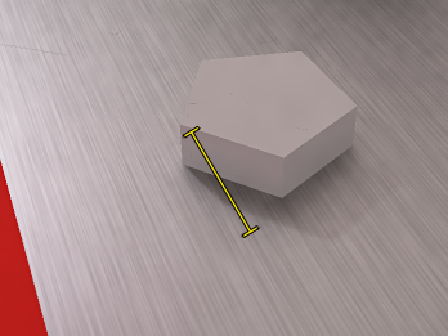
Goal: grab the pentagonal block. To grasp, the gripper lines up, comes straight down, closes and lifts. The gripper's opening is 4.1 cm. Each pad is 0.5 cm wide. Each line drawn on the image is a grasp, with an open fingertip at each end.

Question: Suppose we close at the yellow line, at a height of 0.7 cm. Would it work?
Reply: No.
